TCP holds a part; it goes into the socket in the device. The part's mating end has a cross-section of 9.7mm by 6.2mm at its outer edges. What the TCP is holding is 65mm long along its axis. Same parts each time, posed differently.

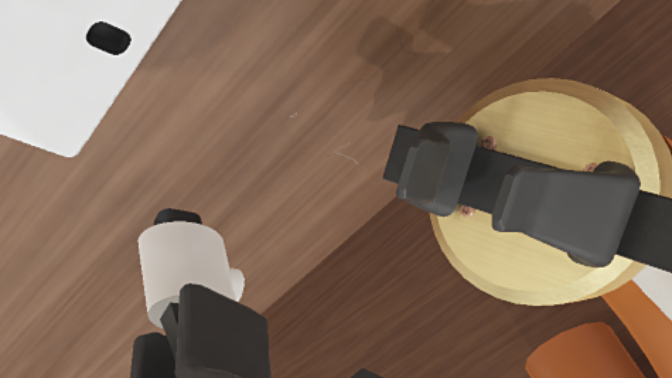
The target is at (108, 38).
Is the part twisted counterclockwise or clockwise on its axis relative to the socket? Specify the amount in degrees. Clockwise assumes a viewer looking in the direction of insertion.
11° counterclockwise
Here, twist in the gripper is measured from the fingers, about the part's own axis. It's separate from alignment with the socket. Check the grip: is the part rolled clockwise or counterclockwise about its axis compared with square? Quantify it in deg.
11° counterclockwise
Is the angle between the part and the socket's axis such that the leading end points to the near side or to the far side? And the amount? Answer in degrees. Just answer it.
1° to the near side
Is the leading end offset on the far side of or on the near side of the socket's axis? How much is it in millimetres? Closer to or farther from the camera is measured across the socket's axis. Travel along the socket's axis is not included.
6 mm to the far side

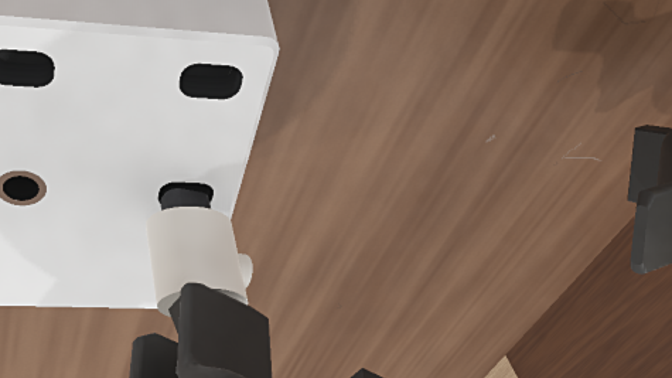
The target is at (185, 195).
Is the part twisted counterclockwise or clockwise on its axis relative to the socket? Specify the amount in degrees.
16° clockwise
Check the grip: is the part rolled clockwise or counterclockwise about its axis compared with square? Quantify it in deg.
9° counterclockwise
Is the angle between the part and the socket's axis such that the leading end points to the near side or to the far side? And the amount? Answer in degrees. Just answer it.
9° to the near side
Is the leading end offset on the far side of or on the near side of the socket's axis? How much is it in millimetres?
0 mm

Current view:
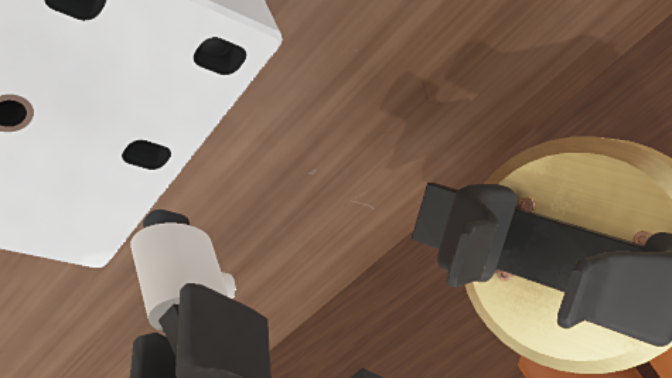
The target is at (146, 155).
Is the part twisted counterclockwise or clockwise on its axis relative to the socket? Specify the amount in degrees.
0°
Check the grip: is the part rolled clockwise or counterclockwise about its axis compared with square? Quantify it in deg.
0°
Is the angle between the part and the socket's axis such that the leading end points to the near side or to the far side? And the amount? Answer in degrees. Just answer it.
0°
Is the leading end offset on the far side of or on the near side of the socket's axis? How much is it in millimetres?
0 mm

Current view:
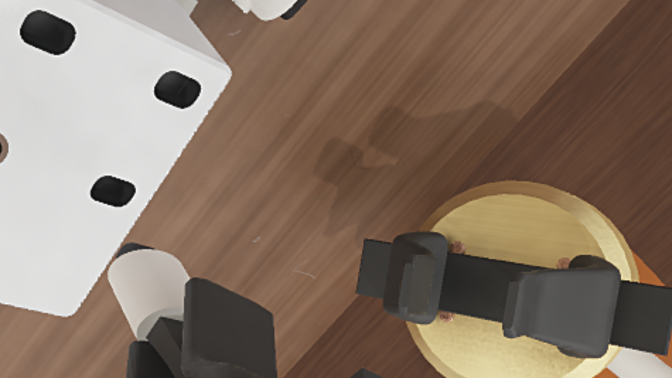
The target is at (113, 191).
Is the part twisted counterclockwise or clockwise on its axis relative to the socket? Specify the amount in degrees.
0°
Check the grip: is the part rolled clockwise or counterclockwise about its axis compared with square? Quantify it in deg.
4° clockwise
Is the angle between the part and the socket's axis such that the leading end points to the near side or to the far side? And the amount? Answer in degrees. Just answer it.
1° to the far side
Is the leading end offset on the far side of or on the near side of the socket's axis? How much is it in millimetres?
1 mm to the near side

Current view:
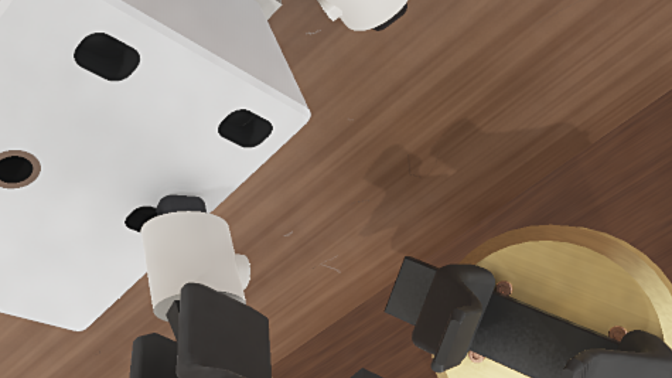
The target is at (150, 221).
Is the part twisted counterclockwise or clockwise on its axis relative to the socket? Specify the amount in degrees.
23° counterclockwise
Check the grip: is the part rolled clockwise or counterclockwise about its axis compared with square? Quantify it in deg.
15° counterclockwise
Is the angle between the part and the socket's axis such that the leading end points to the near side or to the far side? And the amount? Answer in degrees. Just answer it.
5° to the near side
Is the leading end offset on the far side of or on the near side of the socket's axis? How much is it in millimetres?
3 mm to the near side

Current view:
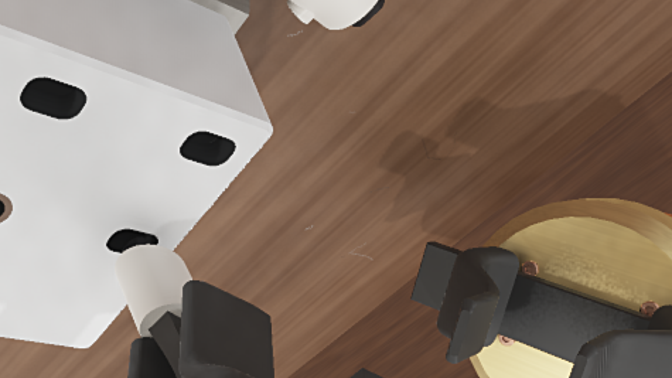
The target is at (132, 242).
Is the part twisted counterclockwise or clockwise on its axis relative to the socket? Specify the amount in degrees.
16° clockwise
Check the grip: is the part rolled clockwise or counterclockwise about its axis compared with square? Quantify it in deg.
16° clockwise
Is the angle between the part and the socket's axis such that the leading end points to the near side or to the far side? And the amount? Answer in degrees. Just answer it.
9° to the far side
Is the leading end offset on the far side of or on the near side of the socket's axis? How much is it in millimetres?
2 mm to the far side

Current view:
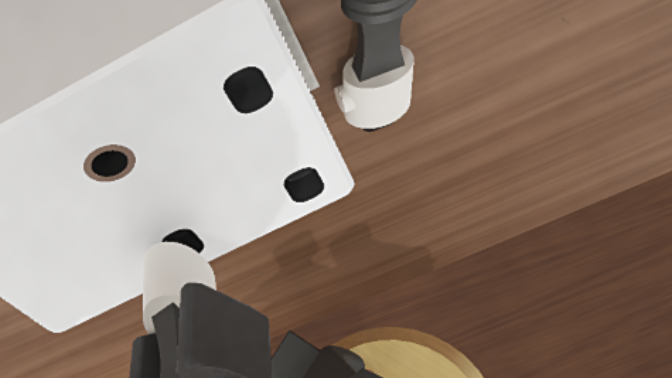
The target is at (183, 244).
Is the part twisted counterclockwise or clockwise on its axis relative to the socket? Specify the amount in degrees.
12° counterclockwise
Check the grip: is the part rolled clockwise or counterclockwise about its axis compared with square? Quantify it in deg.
18° clockwise
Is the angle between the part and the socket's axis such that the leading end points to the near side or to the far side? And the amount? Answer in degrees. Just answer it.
20° to the far side
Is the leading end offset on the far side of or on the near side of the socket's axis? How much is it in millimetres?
0 mm
